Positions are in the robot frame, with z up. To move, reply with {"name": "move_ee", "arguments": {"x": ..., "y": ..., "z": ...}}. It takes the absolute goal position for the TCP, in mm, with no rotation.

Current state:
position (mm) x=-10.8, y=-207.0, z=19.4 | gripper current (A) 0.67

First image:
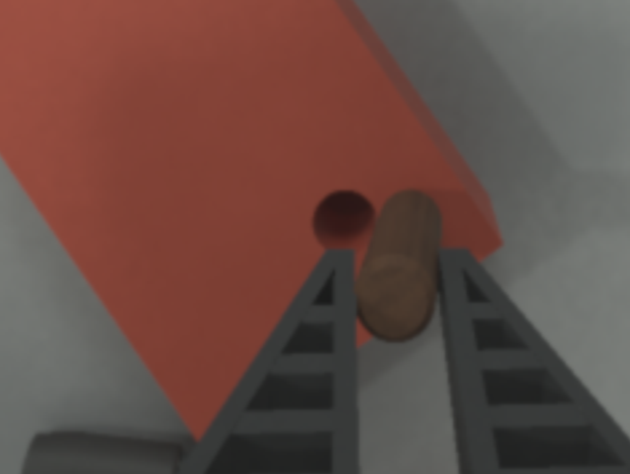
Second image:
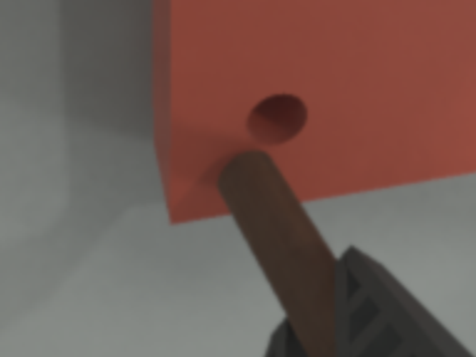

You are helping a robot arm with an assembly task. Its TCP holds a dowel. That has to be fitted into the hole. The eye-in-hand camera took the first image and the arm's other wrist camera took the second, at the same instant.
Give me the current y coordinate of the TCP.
-207.0
